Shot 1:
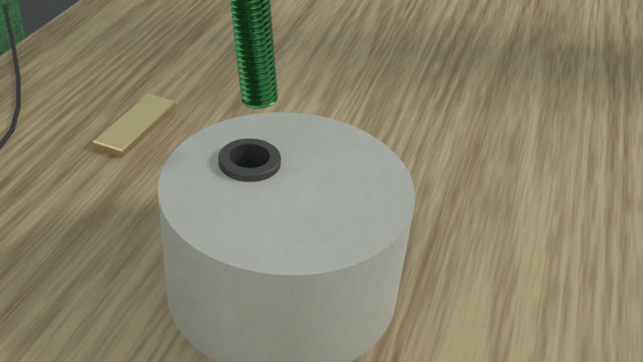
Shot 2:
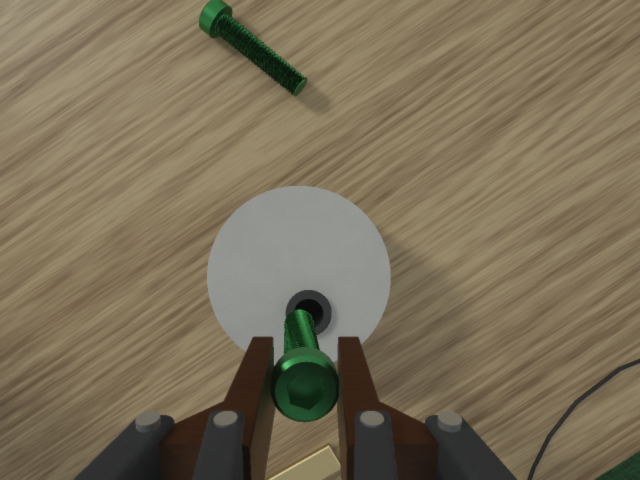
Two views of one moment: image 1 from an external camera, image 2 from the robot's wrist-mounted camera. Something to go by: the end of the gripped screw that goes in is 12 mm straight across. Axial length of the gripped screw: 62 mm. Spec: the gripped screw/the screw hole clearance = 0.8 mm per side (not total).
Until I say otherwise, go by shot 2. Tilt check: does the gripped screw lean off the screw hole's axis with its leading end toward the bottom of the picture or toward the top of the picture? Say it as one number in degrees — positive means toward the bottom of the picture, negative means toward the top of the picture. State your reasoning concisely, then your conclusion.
Leading end at [298, 323]
50 mm back along its center line: [304, 373]
If it were straight, that would be at [290, 361]
The difference has a component of 11.8 px toward the bottom of the picture
At about 3.41 px/mm, that's 11.8 / 3.41 = 3.5 mm
Its tail end leans asin(3.5 / 50) = 4° that way, so its leading end points toward the top of the picture
So: -4

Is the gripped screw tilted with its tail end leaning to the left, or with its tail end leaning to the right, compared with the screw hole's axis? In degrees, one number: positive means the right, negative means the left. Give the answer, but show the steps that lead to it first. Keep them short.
Leading end at [298, 323]
50 mm back along its center line: [304, 373]
If it were straight, that would be at [290, 361]
The difference has a component of 13.1 px to the right
At about 3.45 px/mm, that's 13.1 / 3.45 = 3.8 mm
Its tail end leans asin(3.8 / 50) = 4° that way, so its leading end points to the left
So: 4

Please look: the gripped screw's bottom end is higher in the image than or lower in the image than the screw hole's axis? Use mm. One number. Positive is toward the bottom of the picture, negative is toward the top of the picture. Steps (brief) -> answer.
Leading end at [298, 323], screw hole at [308, 313]
Gap along the axis ≈ 21.1 mm
Pushed straight in, it lands at [301, 312]
Its miss has a component of 0.9 px toward the top of the picture
Scale that way ≈ 2.22 px/mm
Offset = 0.9 / 2.22 = 0.4 mm
So: -0.4
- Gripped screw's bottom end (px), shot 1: [259, 99]
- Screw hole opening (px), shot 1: [249, 155]
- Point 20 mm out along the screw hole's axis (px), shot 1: [250, 105]
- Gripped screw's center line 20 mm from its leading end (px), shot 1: [254, 42]
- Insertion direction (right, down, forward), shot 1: [-0.07, 0.78, 0.62]
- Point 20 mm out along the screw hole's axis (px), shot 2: [307, 323]
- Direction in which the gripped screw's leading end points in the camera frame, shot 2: [-0.08, -0.11, 0.99]
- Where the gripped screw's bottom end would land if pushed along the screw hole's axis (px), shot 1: [258, 153]

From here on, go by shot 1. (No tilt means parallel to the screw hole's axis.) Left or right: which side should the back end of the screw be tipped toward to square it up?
Right

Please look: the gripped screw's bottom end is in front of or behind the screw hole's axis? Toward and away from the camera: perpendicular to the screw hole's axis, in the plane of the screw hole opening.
Behind
